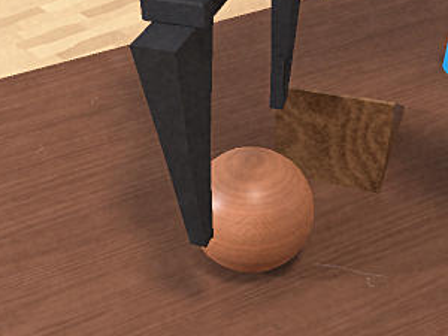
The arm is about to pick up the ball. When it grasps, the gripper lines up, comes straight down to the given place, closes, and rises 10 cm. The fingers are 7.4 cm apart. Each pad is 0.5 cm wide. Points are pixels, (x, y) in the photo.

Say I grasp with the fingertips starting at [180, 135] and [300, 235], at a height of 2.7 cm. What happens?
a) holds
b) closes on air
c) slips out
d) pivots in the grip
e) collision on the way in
a
